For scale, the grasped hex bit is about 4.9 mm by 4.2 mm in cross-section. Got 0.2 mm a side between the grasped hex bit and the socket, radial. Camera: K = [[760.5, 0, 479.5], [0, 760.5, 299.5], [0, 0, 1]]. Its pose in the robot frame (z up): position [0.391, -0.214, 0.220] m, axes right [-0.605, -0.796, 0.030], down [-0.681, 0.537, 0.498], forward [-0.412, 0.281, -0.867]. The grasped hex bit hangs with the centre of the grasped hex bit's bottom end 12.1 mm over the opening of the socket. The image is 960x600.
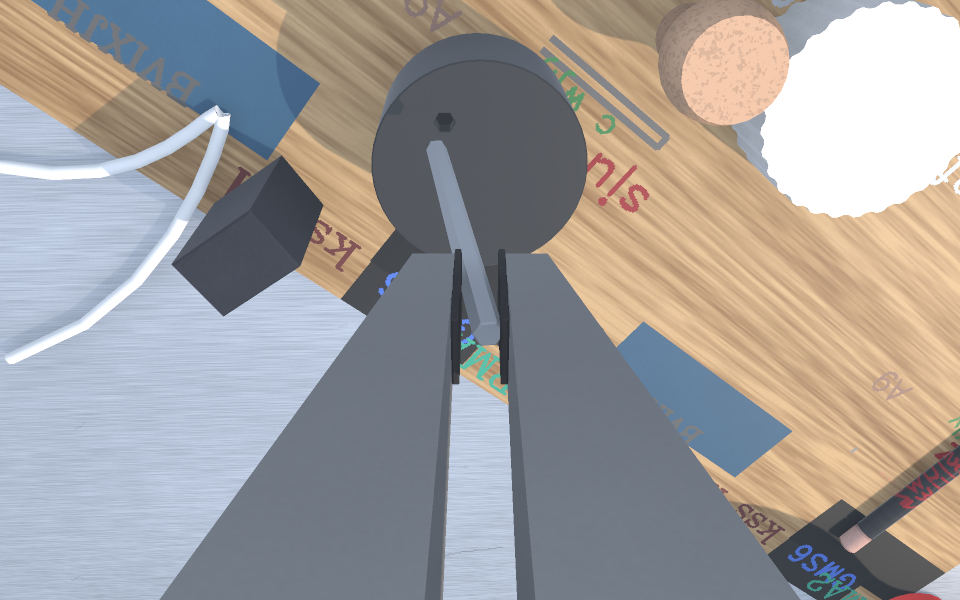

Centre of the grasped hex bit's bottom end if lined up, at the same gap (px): (444, 137)

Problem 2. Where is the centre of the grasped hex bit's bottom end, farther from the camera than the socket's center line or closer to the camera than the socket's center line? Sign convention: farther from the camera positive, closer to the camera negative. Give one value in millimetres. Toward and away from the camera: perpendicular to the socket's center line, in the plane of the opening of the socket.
2.8

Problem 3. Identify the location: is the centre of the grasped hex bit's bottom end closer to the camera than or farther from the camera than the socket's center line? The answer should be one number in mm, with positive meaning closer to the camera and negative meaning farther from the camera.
-2.8

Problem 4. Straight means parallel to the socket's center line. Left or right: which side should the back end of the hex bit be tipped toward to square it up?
Left

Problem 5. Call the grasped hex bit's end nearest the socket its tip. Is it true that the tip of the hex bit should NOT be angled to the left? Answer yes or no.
yes

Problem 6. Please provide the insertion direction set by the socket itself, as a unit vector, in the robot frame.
[0.00, 0.00, -1.00]

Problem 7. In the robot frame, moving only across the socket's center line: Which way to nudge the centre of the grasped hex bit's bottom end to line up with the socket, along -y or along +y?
-y
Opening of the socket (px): (444, 122)
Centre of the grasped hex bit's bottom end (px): (436, 148)

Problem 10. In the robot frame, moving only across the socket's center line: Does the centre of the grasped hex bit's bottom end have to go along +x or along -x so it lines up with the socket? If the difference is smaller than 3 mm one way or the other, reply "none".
none

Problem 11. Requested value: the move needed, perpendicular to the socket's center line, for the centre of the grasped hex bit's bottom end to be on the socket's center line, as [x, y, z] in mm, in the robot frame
[1.0, -3.1, 0.0]

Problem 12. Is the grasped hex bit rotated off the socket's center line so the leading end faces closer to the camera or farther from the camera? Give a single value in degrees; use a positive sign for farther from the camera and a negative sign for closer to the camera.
-1.1
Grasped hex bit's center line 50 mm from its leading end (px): (463, 244)

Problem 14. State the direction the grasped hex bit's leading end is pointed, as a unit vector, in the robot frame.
[0.09, 0.08, -0.99]
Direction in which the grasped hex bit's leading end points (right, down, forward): [-0.15, -0.52, 0.84]
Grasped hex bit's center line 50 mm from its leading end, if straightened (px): (431, 239)
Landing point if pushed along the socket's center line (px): (437, 133)
